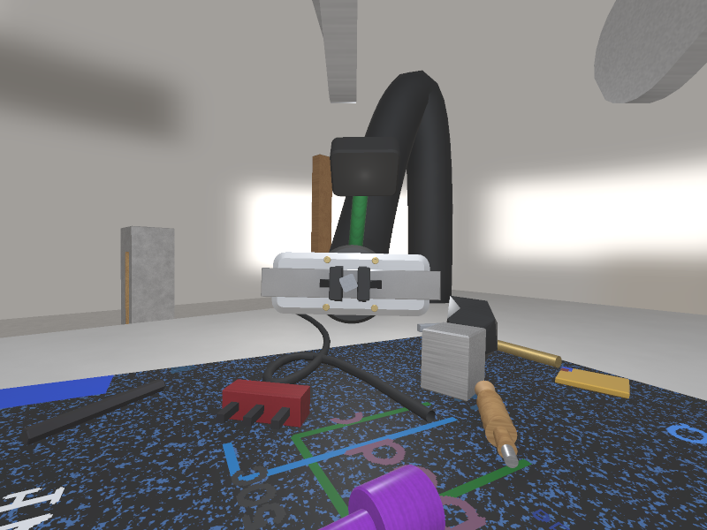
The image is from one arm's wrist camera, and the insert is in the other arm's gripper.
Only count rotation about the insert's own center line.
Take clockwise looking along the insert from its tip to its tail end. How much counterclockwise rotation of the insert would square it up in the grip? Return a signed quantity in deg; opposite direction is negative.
-24
